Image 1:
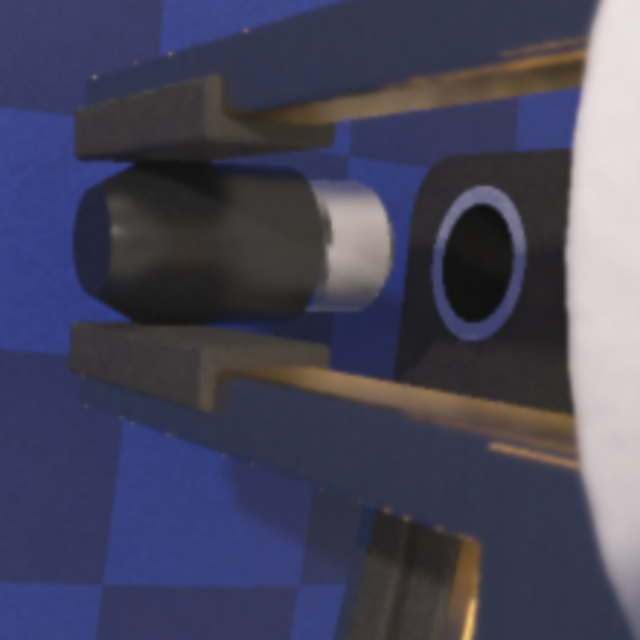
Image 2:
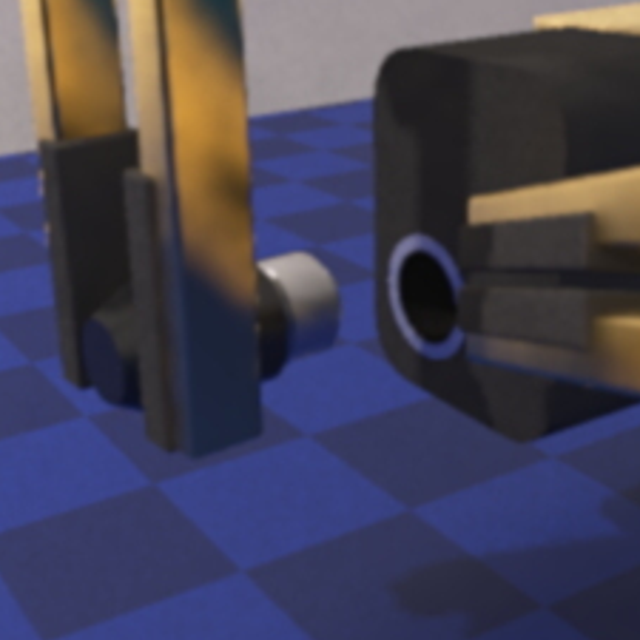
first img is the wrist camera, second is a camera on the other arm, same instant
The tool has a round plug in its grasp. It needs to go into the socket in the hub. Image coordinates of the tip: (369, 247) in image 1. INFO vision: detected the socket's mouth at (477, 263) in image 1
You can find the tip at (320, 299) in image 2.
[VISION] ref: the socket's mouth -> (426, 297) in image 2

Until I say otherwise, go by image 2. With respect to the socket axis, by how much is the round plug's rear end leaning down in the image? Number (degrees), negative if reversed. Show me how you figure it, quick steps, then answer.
Tip at (320, 299)
30 mm back along its center line: (166, 343)
If it were straight, that would be at (159, 339)
The difference has a component of 6.0 px down in the image
At about 6.38 px/mm, that's 6.0 / 6.38 = 0.9 mm
Its rear end leans asin(0.9 / 30) = 2° that way, so its tip points up in the image
Answer: 2
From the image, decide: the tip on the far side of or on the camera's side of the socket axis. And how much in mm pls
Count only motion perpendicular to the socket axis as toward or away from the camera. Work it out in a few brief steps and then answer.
Image 2: tip at (320, 299), socket at (426, 297)
Image 1: tip at (369, 247), socket at (477, 263)
Let g be the gap along the axis, d the offset away from image 2's camera, and s the offset downward in image 2
s ≈ -4.1 mm
In image 2 it looks 17.4 mm out along the axis: 0.82 g + 0.57 d + 0.01 s = 17.4
In image 1 it looks -0.3 mm across the axis (down is positive): -0.89 d + 0.46 s = -0.3
Solving: g = 22.5 mm, d = -1.8 mm
Answer: Camera's side, 1.8 mm
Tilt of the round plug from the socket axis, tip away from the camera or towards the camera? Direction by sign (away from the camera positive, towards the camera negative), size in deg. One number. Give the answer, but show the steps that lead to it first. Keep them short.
Tip at (320, 299)
30 mm back along its center line: (166, 343)
If it were straight, that would be at (159, 339)
The difference has a component of 5.5 px towards the camera
At about 2.37 px/mm, that's 5.5 / 2.37 = 2.3 mm
Its rear end leans asin(2.3 / 30) = 4° that way, so its tip points away from the camera
Answer: 4
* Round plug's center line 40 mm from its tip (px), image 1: (100, 241)
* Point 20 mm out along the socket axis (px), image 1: (367, 249)
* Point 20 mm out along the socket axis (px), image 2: (333, 321)
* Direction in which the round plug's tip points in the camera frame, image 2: [0.82, -0.22, 0.53]
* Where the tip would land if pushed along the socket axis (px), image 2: (426, 273)
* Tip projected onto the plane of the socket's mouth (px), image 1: (495, 263)
